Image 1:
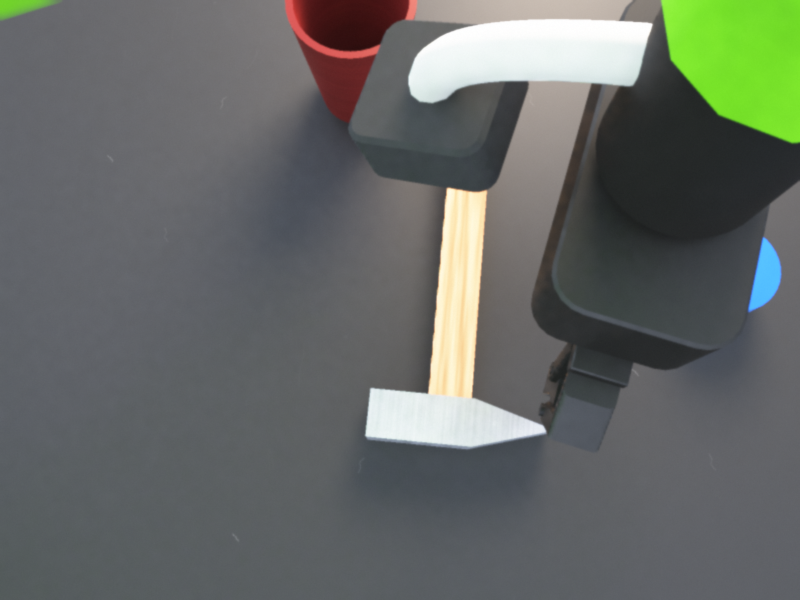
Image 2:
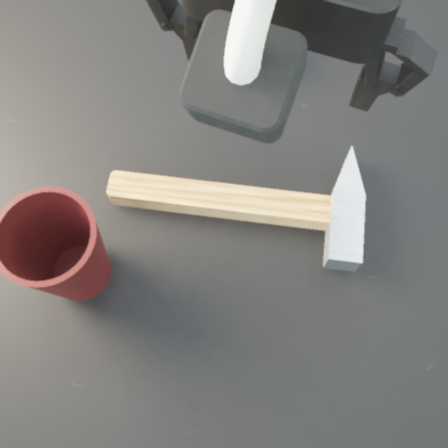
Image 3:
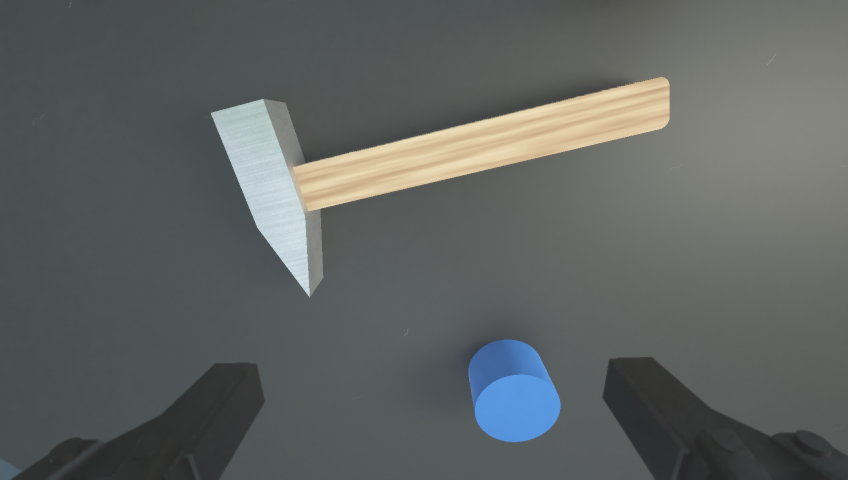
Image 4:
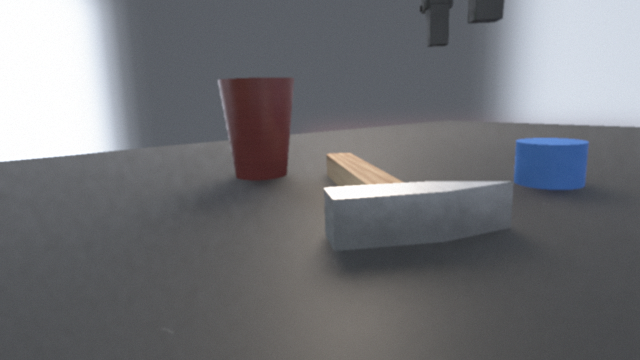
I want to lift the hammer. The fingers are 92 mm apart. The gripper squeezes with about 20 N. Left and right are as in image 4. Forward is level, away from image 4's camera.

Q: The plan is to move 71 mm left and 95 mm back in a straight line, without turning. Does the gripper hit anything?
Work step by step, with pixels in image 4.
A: Path of the gripper's tip: (456, 35) to (342, 7)
Height above the table: 98 mm to 98 mm
Nothing is in the way.
Answer: No
